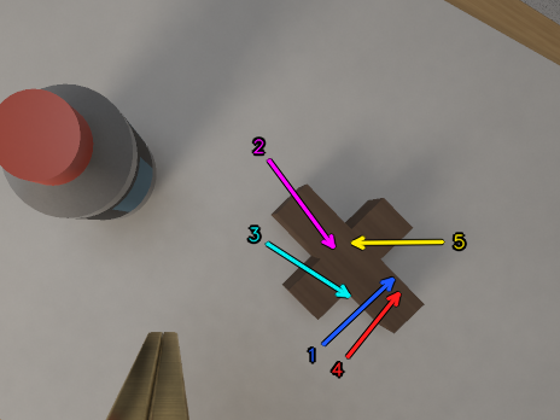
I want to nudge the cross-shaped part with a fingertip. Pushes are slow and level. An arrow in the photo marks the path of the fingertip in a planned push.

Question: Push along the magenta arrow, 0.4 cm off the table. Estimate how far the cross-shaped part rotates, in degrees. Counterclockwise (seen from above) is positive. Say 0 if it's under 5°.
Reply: 0
